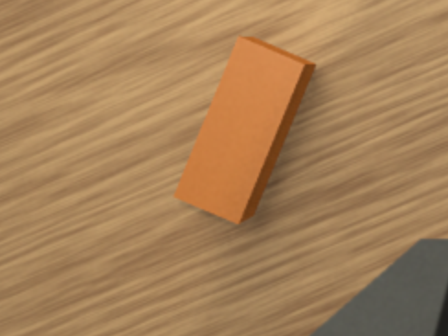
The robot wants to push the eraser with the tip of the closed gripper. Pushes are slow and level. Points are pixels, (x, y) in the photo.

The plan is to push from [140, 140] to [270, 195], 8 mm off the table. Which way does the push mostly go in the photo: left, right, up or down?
right

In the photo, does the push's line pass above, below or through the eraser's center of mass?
Below it

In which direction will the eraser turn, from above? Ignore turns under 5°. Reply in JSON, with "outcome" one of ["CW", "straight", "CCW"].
{"outcome": "CCW"}
